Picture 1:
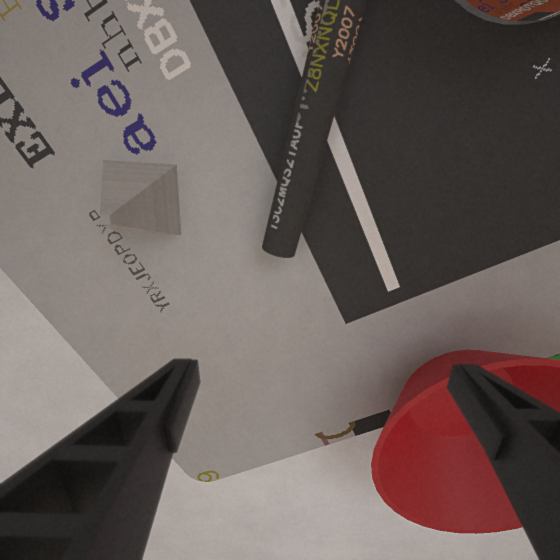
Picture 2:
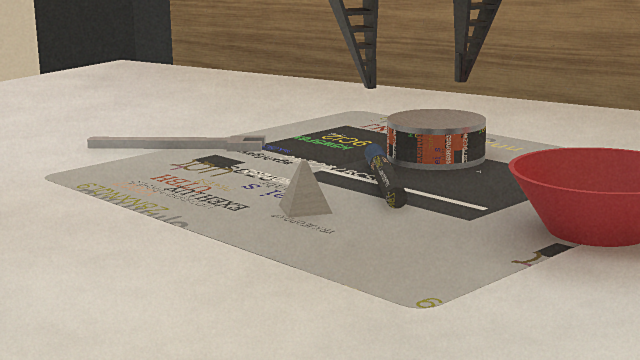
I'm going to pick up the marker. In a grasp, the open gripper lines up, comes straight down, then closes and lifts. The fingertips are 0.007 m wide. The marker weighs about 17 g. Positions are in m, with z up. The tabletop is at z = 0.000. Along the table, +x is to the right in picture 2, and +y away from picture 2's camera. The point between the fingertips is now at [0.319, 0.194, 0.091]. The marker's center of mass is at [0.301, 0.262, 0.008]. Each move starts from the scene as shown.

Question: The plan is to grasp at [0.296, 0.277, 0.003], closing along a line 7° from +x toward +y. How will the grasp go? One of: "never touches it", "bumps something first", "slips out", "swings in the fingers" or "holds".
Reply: holds

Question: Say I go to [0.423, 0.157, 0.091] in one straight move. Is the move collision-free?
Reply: Yes

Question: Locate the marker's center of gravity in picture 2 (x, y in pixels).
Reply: [384, 173]

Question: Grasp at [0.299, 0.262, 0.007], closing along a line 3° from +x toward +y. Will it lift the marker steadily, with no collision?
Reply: Yes

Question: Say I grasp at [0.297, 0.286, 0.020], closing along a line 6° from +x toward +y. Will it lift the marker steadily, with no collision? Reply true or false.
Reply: false

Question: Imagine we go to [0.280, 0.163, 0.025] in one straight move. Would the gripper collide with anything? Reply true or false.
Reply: false

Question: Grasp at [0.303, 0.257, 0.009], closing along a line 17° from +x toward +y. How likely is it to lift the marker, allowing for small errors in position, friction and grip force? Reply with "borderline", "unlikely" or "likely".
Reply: borderline
